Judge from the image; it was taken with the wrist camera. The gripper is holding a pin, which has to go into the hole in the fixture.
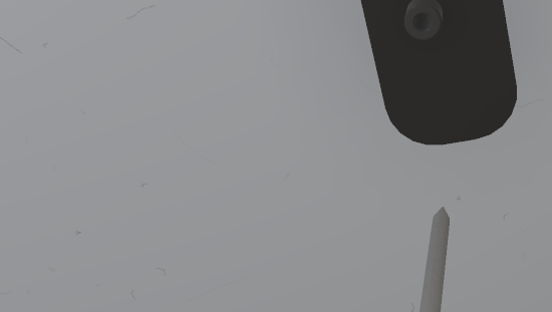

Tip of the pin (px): (442, 207)
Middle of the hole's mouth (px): (422, 22)
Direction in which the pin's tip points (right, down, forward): [0.13, -0.38, 0.91]
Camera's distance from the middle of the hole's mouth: 18.2 cm
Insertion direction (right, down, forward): [0.09, -0.37, 0.93]
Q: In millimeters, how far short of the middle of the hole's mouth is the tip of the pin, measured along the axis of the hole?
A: Hard to tell from nearly end-on: probably 69 to 88 mm. A look from the side would help.
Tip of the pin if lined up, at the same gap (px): (400, 154)
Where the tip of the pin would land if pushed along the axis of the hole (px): (448, 56)
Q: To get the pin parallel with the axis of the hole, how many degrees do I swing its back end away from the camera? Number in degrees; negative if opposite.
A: -1
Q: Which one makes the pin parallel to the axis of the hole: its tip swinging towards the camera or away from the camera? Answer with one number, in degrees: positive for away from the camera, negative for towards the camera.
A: 1
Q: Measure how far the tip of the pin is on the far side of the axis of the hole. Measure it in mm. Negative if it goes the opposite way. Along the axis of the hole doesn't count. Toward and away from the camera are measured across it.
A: 8
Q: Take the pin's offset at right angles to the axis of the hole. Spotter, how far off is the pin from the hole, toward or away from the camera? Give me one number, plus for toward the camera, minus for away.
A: -8 mm
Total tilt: 3°
